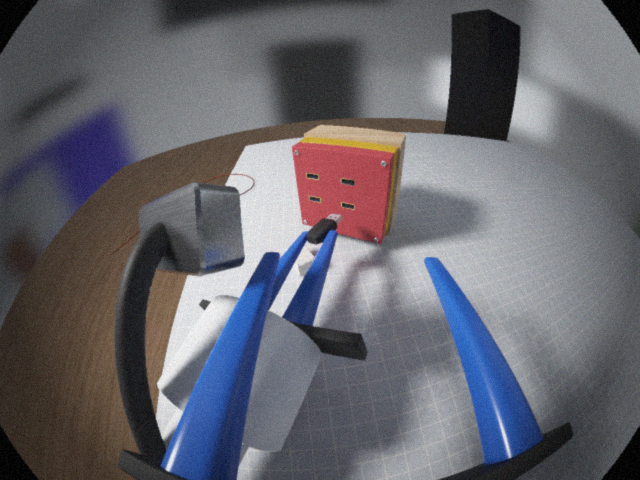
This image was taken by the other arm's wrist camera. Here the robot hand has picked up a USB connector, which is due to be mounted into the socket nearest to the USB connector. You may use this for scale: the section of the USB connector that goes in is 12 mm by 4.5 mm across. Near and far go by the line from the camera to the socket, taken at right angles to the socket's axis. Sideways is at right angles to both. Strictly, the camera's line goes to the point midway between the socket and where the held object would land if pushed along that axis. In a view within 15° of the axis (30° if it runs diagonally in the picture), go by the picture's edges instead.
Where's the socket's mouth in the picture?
(347, 205)

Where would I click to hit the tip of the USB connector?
(336, 216)

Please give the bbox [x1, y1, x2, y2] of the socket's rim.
[341, 202, 353, 209]

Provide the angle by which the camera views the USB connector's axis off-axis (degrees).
48°

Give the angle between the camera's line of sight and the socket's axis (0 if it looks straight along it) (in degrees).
38°

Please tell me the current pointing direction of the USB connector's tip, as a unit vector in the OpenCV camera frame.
[0.58, -0.58, 0.57]

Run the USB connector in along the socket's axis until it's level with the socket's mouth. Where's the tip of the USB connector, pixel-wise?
(343, 207)

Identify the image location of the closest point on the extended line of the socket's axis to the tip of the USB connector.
(341, 215)

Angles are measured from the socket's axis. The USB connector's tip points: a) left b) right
b

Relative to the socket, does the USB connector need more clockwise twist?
Yes.

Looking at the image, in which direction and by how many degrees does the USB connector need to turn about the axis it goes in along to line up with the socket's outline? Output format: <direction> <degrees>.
clockwise 14

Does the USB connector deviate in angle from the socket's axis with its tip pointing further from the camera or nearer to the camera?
nearer

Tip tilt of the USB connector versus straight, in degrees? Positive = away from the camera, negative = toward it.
-5°

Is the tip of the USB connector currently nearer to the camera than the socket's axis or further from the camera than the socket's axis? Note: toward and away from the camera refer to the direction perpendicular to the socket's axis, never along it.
further

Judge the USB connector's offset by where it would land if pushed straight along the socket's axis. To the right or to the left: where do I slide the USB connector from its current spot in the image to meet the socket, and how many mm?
To the right, 3 mm

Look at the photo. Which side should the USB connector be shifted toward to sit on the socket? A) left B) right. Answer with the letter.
B

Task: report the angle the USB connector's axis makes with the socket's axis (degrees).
10°
